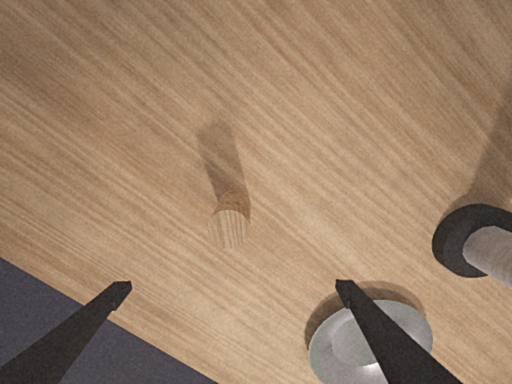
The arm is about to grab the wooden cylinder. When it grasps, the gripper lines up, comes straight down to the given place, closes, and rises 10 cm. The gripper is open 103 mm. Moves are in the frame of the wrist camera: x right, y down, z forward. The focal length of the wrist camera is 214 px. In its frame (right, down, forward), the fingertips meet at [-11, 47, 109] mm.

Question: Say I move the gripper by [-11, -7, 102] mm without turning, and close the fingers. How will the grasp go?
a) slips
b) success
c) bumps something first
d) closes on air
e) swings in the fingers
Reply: a

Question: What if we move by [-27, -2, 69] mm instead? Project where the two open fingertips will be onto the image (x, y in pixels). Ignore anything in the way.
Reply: [147, 245] and [271, 245]

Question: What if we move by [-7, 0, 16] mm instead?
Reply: [136, 272] and [312, 271]

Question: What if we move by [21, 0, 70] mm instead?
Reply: [206, 248] and [329, 247]

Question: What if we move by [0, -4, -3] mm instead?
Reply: [128, 279] and [337, 277]

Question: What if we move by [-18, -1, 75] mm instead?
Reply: [161, 245] and [281, 244]

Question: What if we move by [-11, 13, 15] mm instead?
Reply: [128, 296] and [307, 295]

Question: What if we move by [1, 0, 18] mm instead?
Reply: [151, 271] and [325, 270]
